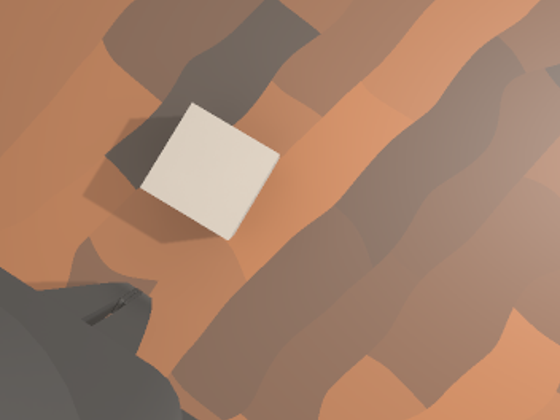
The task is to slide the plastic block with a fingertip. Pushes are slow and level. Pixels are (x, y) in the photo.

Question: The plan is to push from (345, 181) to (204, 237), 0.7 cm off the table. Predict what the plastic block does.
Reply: It slides, and turns clockwise by about 30° (seen from above).
